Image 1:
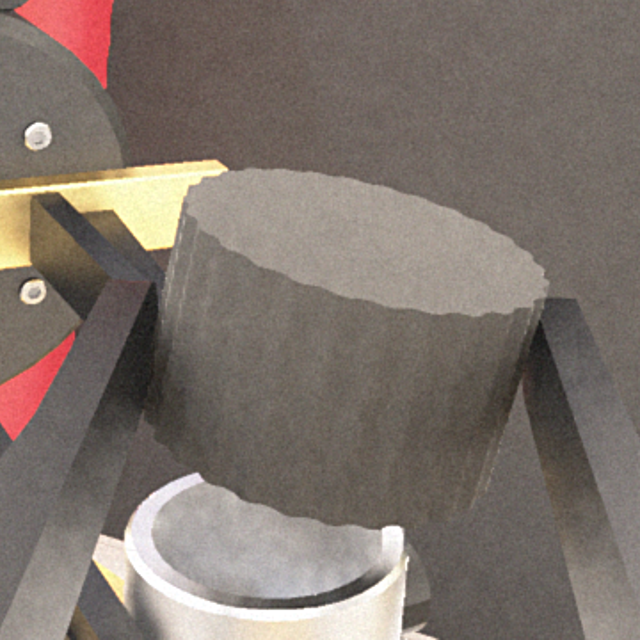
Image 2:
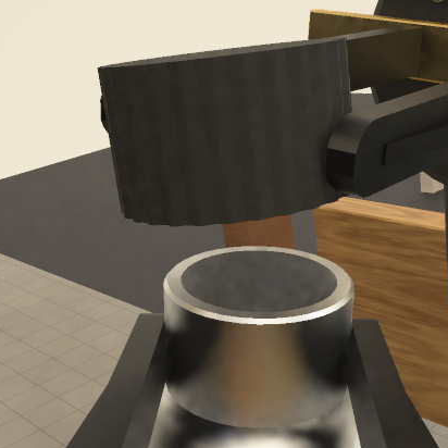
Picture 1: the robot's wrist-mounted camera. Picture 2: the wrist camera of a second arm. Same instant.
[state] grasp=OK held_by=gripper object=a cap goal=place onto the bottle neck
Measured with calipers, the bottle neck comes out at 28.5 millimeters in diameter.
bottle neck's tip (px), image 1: (268, 530)
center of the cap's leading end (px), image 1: (317, 427)
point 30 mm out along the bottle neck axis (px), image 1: (285, 249)
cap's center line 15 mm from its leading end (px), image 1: (353, 288)
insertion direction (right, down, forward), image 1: [-0.07, 0.95, 0.30]
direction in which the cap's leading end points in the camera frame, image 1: [-0.23, 0.93, 0.30]
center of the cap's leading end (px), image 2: (239, 195)
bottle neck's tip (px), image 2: (259, 278)
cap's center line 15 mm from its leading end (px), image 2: (226, 91)
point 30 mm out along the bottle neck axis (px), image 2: (263, 74)
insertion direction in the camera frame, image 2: [-0.02, 0.93, 0.37]
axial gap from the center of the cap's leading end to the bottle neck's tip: 12 mm
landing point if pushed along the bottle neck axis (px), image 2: (238, 270)
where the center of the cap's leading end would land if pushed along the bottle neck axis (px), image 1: (309, 536)

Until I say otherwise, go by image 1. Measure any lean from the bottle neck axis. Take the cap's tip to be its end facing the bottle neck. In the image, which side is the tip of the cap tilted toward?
Left

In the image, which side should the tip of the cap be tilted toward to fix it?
Right

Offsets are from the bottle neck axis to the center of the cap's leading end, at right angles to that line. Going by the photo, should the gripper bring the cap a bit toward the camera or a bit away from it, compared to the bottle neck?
A bit away from the camera, 1 mm.

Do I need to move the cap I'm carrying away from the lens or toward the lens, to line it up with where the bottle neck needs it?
I need to move it away from the lens.

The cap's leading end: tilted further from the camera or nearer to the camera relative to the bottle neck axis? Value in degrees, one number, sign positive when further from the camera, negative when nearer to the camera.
0

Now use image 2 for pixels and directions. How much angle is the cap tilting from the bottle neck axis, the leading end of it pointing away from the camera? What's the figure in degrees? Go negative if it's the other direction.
-5
